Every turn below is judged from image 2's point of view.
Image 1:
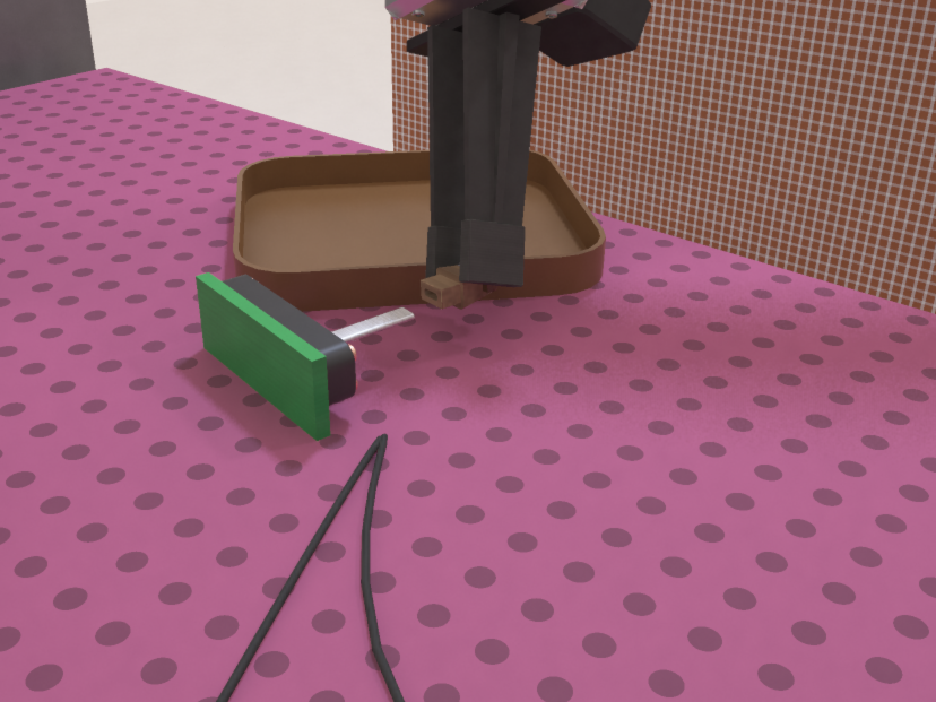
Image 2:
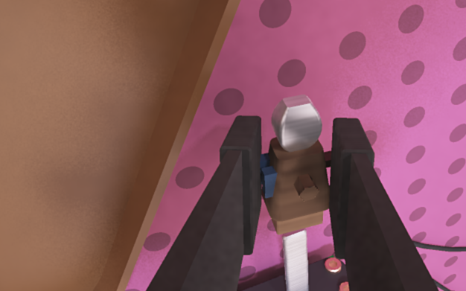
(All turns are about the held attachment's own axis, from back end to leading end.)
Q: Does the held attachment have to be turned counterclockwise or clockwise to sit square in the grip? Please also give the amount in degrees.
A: clockwise, 20°
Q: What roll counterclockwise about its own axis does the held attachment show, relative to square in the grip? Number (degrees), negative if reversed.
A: 20
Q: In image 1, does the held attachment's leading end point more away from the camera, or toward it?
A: toward
